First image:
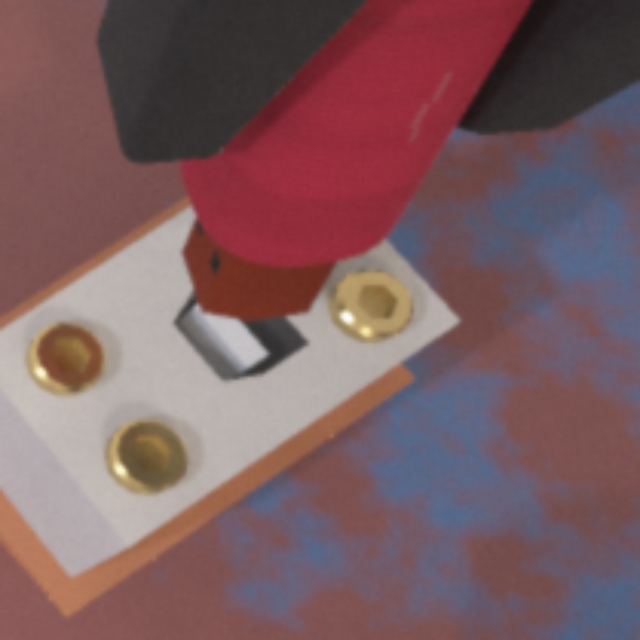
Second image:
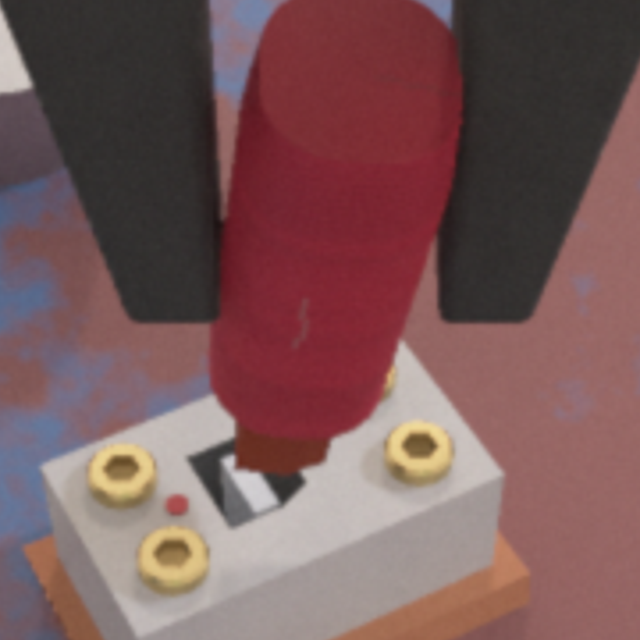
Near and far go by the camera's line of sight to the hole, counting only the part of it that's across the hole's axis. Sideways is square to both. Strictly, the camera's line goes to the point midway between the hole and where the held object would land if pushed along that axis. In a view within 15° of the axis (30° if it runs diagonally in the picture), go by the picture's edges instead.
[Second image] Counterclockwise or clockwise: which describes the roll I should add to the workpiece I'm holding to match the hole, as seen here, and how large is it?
Counterclockwise, 29°.
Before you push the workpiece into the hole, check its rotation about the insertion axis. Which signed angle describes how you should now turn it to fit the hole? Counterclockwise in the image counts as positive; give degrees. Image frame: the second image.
+29°
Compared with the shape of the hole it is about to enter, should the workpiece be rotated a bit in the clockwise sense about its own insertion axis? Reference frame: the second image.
No
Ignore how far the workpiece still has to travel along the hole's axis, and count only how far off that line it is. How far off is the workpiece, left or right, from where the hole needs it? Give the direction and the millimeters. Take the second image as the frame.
3 mm right
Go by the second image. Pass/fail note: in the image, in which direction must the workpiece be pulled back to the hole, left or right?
Left
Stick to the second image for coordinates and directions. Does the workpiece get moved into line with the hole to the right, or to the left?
left
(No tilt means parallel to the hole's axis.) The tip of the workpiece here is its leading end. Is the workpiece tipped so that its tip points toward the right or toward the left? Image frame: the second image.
Its tip points toward the left.
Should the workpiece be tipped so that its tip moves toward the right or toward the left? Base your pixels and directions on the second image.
Its tip should move toward the right.
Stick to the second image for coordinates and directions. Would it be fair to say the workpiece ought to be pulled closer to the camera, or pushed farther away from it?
pushed
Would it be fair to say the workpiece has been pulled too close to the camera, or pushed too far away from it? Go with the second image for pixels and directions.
pulled
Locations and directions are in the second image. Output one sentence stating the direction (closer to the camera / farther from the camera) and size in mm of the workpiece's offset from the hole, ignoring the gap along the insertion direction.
The workpiece is 2 mm closer to the camera.
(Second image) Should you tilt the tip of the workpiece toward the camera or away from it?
toward
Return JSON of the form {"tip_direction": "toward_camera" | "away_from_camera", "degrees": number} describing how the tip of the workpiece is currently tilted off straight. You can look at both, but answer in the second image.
{"tip_direction": "away_from_camera", "degrees": 12}
